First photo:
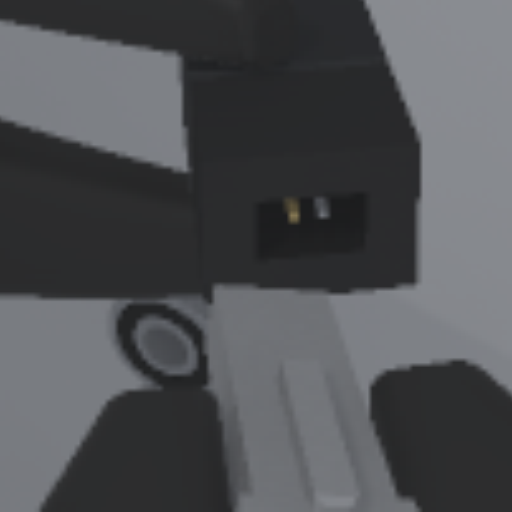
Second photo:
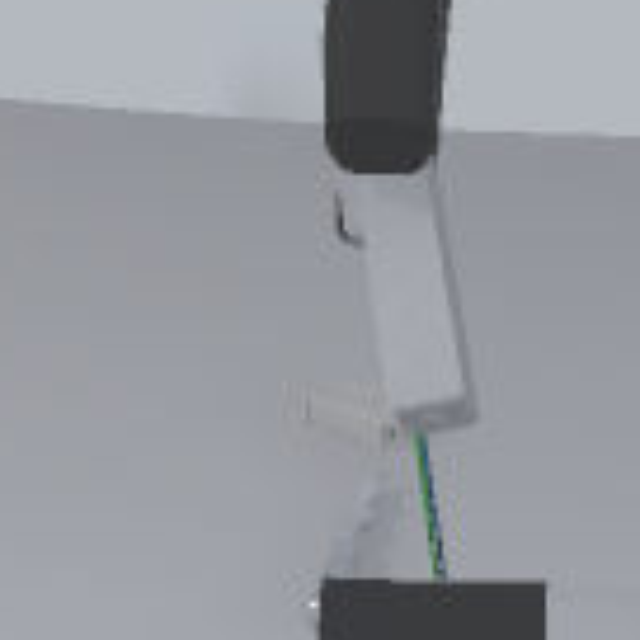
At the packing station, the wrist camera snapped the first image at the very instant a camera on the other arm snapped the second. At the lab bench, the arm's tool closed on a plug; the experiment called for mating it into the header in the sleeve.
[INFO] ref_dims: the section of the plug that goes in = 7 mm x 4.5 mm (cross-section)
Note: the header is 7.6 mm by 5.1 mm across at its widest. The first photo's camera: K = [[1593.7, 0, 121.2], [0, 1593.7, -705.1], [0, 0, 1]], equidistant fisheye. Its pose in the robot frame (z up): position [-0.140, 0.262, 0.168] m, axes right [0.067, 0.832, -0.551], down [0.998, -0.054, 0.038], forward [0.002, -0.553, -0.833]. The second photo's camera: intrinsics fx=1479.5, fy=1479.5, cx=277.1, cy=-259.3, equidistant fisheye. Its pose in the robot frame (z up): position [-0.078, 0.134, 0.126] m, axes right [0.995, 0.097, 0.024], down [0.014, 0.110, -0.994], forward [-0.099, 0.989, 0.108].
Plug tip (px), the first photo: [265, 317]
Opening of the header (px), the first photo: [311, 227]
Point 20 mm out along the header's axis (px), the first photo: [354, 404]
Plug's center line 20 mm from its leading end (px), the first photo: [304, 476]
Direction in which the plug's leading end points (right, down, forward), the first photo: [-0.02, 0.18, 0.98]
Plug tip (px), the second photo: [436, 418]
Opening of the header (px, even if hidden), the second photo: [433, 598]
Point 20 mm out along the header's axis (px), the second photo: [444, 296]
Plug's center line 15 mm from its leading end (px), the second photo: [400, 197]
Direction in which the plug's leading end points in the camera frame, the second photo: [0.10, 0.74, -0.67]
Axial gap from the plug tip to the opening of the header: 10.6 mm
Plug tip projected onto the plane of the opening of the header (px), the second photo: [429, 589]
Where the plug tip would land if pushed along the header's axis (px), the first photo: [249, 229]

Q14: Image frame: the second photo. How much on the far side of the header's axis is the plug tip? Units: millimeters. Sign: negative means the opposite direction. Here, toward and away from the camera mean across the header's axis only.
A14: -4.2

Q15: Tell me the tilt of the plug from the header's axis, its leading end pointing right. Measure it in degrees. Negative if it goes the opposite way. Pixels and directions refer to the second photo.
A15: 10

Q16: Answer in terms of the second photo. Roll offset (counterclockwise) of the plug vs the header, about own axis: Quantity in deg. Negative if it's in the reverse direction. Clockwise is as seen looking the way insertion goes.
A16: -10

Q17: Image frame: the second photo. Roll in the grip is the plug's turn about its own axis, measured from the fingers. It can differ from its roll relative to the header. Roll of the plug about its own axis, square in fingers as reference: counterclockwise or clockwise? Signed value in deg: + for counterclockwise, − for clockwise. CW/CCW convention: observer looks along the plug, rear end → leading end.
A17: -10

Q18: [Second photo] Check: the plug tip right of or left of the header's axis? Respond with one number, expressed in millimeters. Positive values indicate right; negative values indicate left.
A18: -0.3

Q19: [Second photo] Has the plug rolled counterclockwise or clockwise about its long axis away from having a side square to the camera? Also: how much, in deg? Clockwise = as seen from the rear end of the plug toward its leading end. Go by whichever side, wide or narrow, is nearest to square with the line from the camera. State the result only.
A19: Clockwise, 7°
